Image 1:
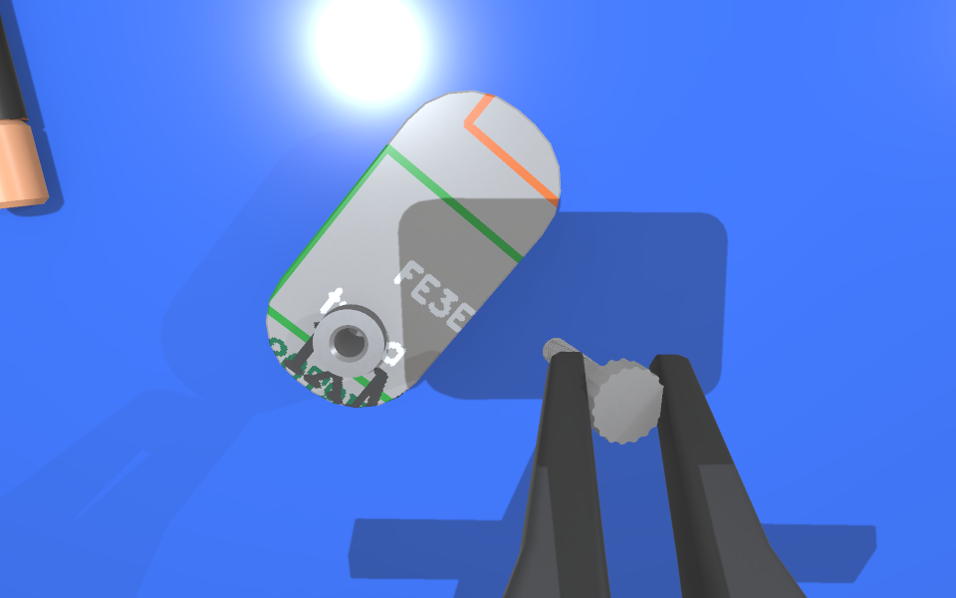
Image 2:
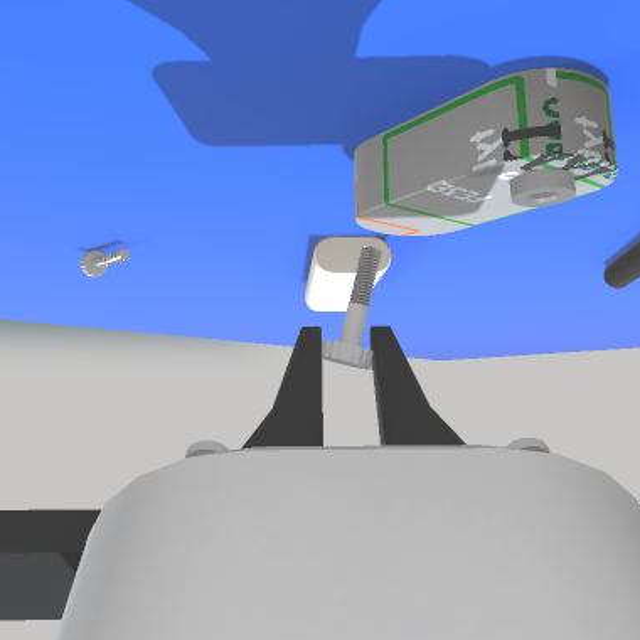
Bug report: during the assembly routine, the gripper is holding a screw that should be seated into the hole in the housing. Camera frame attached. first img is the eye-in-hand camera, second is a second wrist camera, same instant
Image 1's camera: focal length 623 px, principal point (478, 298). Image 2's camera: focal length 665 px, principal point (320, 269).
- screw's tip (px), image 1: (554, 350)
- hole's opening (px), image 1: (348, 343)
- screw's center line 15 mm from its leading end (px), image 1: (601, 385)
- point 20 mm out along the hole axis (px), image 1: (323, 388)
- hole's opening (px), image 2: (543, 197)
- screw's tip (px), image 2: (372, 248)
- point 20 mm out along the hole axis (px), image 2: (551, 304)
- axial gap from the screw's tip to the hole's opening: 8.9 mm
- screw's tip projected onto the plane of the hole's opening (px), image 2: (370, 203)
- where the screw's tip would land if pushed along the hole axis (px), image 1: (545, 333)
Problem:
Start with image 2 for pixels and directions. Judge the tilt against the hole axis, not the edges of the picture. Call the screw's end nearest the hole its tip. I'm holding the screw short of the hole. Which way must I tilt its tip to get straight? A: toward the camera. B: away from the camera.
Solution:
A
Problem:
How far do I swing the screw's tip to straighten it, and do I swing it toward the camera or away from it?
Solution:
3°, toward the camera
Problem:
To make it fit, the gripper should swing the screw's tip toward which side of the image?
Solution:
Left
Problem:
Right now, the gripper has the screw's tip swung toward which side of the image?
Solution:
Right
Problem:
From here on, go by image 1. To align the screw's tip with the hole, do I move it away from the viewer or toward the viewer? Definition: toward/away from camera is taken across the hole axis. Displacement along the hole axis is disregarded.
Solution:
away
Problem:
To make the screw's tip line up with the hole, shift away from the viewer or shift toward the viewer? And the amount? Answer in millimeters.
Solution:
2.6 mm away
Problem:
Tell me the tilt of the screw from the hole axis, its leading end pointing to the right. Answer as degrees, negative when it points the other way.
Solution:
-14
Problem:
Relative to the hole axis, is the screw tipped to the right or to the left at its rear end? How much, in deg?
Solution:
14° right
